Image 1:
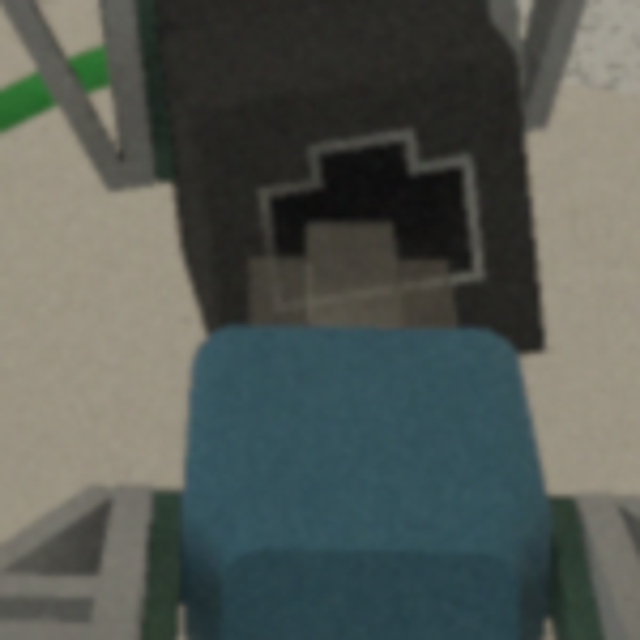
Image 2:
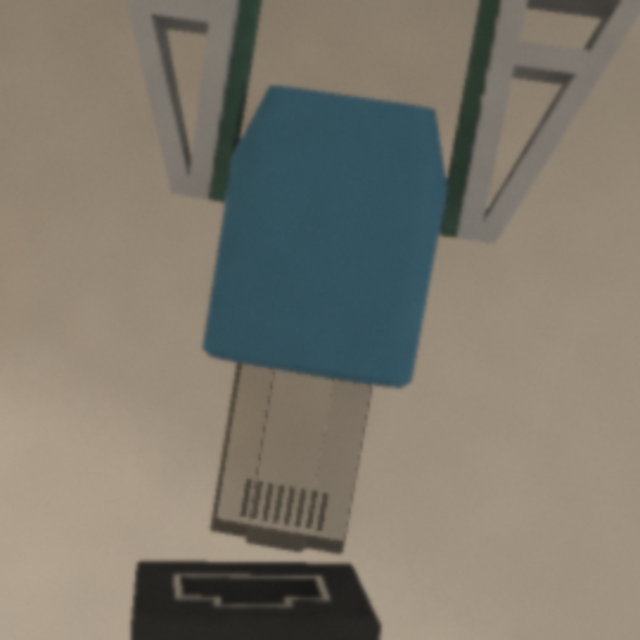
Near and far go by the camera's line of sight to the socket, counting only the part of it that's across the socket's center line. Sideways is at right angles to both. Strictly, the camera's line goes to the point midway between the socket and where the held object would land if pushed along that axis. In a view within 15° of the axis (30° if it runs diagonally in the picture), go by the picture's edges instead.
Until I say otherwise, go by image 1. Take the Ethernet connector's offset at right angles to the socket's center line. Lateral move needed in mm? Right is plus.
3.3 mm
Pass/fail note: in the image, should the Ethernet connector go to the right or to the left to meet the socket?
To the right
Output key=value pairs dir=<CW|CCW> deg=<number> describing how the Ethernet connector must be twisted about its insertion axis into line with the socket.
dir=CCW deg=7
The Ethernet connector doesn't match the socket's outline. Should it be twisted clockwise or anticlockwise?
anticlockwise
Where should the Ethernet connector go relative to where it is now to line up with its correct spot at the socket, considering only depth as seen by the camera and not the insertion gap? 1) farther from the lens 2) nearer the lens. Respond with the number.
2
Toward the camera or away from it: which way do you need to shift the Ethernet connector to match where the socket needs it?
Toward
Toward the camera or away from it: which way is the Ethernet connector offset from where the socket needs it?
Away
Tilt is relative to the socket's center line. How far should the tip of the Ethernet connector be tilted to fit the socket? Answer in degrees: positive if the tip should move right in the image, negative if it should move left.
-8°
